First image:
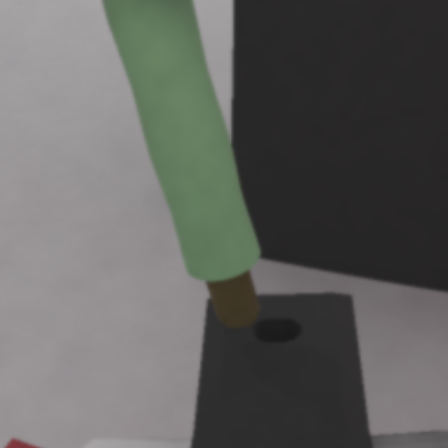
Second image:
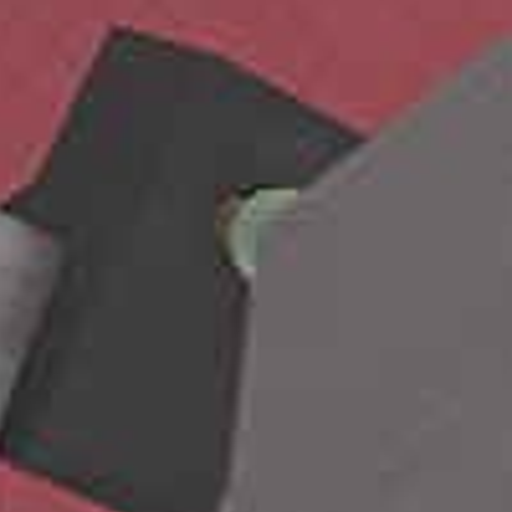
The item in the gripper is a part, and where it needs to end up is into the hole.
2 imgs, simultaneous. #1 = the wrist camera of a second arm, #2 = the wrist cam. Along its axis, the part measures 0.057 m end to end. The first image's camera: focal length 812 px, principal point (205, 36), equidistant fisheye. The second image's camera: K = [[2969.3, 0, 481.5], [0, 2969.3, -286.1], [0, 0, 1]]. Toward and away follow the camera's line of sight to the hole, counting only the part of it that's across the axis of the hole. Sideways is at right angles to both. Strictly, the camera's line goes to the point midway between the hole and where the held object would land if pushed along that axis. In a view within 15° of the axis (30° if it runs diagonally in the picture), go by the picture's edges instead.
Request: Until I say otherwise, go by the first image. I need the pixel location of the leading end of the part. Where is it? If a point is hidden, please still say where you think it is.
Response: (240, 320)
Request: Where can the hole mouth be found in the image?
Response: (277, 329)
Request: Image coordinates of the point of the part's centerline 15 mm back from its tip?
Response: (198, 176)
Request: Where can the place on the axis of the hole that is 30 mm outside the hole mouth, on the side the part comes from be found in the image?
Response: (268, 8)
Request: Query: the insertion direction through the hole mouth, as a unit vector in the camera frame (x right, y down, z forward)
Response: [0.06, 0.94, 0.35]
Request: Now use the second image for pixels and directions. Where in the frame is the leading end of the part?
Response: (239, 224)
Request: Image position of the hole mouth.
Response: (269, 215)
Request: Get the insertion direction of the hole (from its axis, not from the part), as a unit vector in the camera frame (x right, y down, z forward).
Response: [-0.56, -0.05, 0.82]
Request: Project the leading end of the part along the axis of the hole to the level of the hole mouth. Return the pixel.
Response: (219, 216)
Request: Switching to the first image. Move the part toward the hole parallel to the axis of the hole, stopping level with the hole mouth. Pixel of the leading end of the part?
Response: (241, 340)
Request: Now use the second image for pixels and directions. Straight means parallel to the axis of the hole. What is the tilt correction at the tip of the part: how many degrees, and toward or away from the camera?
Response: 10° toward the camera
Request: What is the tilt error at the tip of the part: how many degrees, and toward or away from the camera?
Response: 10° away from the camera
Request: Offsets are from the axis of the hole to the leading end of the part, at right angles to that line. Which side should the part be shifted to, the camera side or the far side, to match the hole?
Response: The far side, 3.2 mm.
